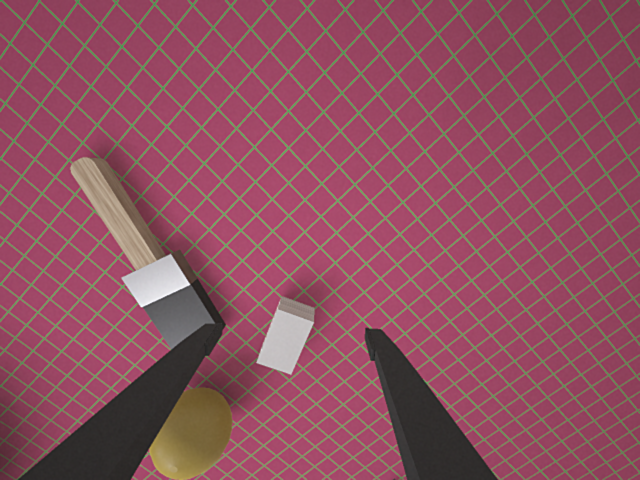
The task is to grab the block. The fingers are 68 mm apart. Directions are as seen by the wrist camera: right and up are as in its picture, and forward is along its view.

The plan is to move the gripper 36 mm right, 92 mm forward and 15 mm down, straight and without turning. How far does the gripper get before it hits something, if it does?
About 73 mm

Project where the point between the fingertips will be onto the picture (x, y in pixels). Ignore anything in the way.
(349, 311)

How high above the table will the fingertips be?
-3 mm
